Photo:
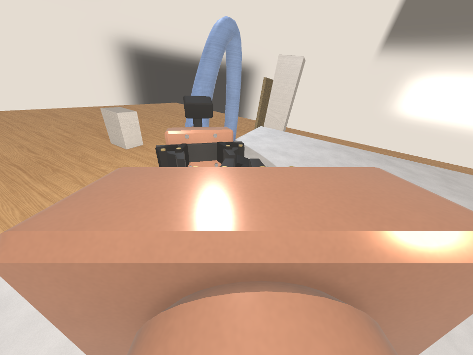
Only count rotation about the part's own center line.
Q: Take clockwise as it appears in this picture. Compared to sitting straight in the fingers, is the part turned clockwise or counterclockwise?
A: clockwise
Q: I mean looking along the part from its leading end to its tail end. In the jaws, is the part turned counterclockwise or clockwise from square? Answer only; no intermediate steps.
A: counterclockwise
